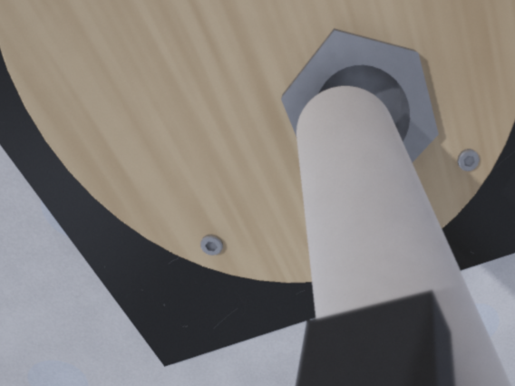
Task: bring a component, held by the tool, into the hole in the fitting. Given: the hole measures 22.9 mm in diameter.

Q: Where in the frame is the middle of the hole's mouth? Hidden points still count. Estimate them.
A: [362, 117]
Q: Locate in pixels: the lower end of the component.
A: [346, 136]
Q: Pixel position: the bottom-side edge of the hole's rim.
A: [365, 164]
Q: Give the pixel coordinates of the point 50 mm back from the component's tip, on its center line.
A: [383, 271]
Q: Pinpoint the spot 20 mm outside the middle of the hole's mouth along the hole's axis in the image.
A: [369, 139]
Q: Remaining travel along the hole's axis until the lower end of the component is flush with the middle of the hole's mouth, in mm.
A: Hard to tell when looking along the axis: probably 4 to 18 mm. A side view would settle it.
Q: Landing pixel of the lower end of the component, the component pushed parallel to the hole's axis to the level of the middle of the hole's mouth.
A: [344, 126]
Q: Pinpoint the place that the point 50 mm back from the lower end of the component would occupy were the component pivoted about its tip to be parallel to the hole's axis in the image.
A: [361, 225]
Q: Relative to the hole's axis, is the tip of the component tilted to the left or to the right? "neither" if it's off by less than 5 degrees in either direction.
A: neither
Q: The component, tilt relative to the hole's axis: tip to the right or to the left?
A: Left
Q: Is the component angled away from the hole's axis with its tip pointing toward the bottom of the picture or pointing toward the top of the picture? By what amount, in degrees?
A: Up, 10 degrees
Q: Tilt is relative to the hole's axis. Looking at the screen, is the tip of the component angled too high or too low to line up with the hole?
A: Too high
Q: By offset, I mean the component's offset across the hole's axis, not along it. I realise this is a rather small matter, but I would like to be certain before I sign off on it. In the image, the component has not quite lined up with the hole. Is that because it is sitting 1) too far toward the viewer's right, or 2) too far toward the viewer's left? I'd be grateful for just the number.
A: 2
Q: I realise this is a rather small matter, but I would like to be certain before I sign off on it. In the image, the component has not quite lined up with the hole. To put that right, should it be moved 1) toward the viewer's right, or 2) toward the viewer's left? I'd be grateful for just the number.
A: 1
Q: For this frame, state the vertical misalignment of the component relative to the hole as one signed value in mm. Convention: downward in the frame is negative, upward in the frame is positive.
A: -2 mm
